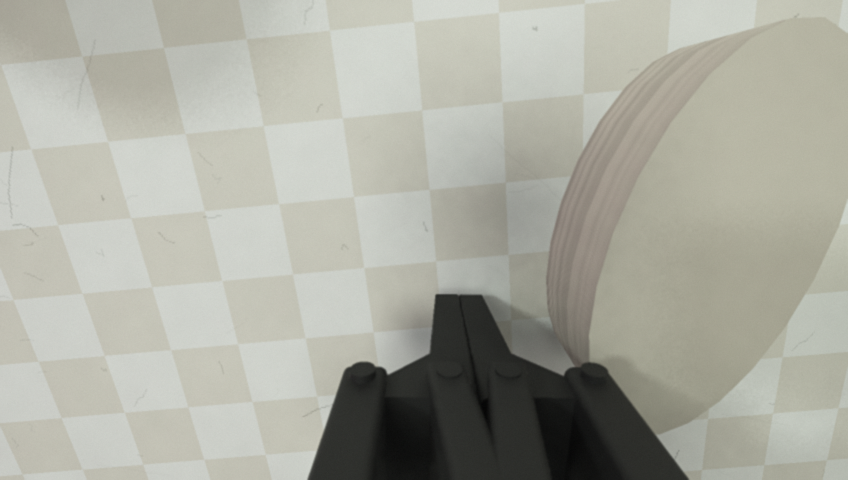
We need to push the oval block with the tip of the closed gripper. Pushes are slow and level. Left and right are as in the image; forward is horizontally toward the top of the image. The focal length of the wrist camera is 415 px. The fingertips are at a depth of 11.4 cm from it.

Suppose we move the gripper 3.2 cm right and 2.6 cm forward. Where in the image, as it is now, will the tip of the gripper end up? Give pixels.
[585, 240]

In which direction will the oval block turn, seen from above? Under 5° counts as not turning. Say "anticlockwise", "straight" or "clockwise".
straight

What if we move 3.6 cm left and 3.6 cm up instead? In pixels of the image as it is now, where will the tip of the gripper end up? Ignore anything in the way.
[282, 423]
